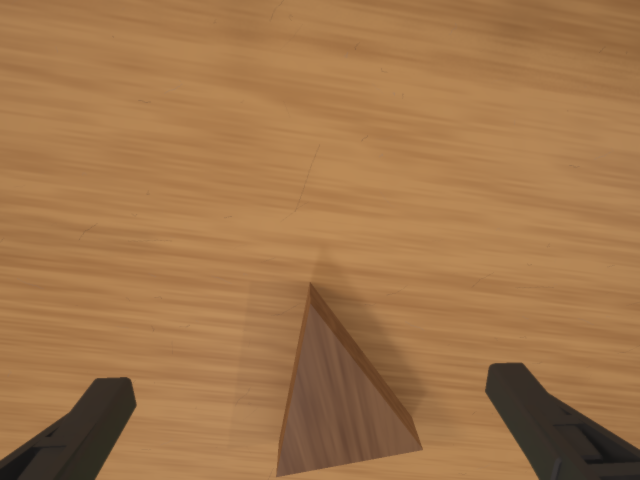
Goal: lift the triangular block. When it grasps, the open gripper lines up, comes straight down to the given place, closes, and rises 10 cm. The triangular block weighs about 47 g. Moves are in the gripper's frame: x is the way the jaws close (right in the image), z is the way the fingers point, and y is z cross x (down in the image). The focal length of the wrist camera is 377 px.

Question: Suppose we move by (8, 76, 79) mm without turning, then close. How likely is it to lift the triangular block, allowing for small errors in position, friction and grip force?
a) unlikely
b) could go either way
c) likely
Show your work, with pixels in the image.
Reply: Open fingertips: (243, 401) and (413, 394)
Their height above the table: 8 mm
Way in: clear.
The fingers overlap it by 13 mm from their tips.
Width at the pads: 54 mm
Once gripped, the pads press on it about 20° from head-on.
Weight: about 47 g
Center of mass: (336, 400), 2 mm horizontally from the middle of where it's gripped
The pads can hold that.
Answer: c

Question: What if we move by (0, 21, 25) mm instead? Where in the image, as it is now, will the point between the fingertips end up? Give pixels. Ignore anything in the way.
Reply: (312, 384)

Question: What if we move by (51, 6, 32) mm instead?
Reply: (462, 327)

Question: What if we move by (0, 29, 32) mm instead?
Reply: (312, 388)

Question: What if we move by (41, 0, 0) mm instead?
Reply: (475, 378)

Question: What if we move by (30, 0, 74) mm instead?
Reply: (378, 264)

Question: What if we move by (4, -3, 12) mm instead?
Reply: (325, 347)
